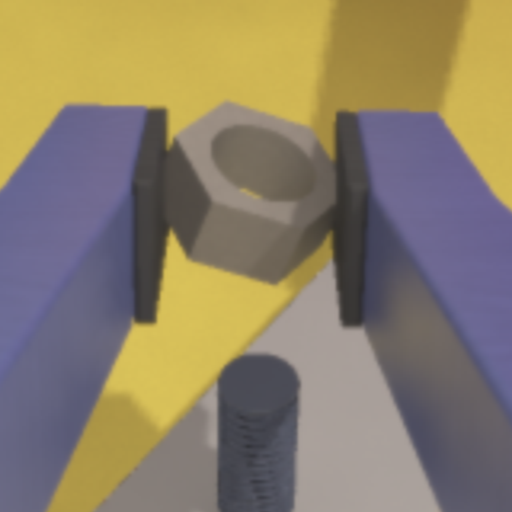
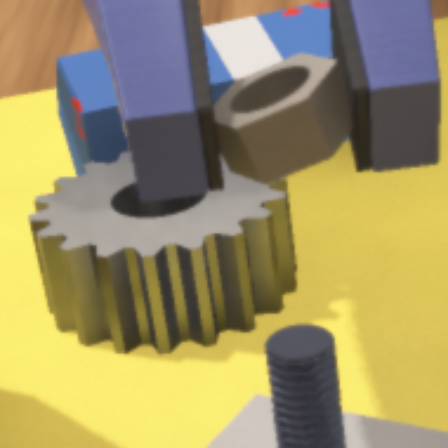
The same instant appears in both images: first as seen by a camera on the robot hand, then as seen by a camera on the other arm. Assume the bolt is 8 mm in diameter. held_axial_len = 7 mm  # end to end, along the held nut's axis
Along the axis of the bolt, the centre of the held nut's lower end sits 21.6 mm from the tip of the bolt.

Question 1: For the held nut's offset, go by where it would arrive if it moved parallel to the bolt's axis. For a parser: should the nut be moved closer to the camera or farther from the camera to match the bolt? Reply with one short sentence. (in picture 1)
It should be moved farther from the camera.
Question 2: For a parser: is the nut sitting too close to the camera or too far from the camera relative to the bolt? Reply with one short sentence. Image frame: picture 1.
It is too close to the camera.
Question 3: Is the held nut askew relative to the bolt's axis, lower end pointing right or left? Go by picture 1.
left
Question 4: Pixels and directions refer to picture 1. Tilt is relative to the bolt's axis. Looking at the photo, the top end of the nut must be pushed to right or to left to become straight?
left
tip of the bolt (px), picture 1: [258, 380]
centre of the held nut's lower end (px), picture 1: [236, 222]
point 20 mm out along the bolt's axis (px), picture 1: [262, 219]
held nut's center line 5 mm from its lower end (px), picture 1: [256, 179]
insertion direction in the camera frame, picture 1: [-0.03, 0.71, 0.71]
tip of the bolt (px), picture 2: [299, 340]
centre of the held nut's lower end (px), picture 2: [296, 146]
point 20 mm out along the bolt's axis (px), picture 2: [279, 172]
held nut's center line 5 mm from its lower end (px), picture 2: [277, 104]
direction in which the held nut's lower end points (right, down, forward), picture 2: [0.38, 0.77, 0.52]
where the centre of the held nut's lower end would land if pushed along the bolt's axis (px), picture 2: [316, 327]
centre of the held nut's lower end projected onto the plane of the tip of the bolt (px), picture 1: [235, 398]
